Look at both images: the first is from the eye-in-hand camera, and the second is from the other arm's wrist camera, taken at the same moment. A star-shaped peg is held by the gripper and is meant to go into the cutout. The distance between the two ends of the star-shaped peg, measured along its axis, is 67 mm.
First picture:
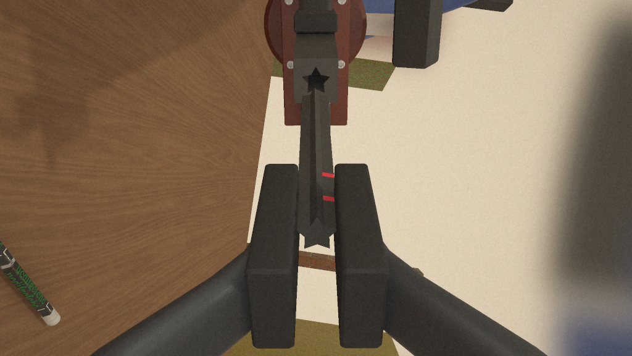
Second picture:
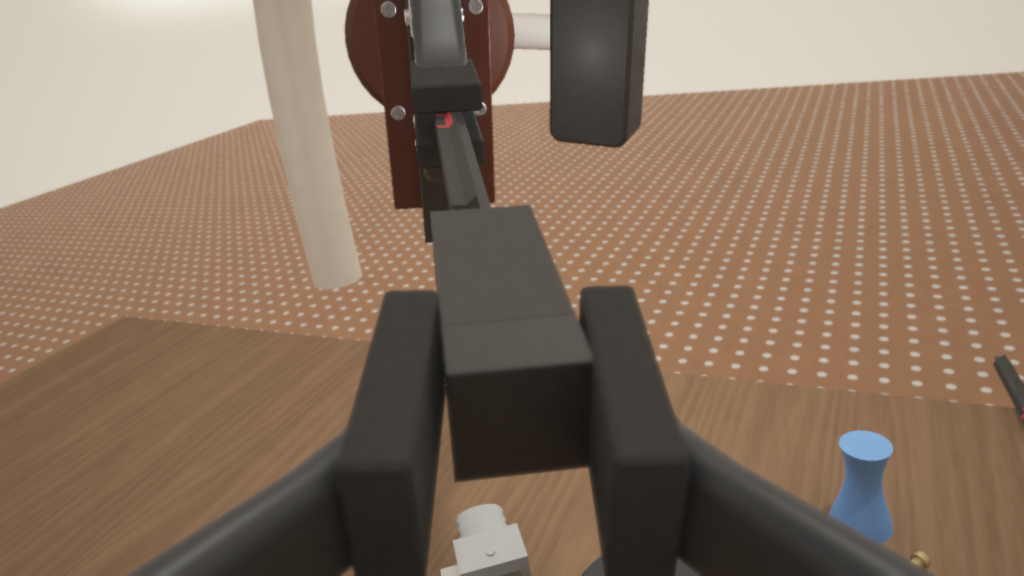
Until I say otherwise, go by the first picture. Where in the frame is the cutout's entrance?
(315, 81)
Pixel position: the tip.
(314, 100)
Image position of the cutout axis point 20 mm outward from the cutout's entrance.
(316, 103)
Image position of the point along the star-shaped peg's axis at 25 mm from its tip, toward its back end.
(315, 135)
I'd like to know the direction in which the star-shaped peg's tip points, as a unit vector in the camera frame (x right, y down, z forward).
[-0.01, -0.52, 0.85]
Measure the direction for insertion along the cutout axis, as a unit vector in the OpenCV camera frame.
[0.00, -0.52, 0.85]
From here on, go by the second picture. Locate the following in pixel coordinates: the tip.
(470, 215)
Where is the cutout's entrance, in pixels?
(482, 251)
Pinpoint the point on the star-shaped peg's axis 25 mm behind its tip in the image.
(459, 168)
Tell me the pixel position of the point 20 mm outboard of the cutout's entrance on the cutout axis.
(471, 204)
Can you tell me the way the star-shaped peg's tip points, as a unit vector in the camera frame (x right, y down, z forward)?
[0.14, 0.49, -0.86]
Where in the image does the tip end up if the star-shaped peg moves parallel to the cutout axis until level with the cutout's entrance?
(479, 254)
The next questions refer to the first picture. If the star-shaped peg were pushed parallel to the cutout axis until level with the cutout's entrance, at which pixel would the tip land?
(314, 82)
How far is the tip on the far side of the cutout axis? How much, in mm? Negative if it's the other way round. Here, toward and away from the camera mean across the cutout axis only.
0.5
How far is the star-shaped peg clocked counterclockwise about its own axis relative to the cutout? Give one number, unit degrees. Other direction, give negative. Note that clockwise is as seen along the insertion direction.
0
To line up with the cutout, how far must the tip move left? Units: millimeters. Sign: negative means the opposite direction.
-0.5
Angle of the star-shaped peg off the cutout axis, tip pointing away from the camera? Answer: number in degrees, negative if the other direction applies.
0
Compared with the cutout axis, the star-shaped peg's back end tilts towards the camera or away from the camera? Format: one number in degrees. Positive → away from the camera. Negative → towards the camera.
0
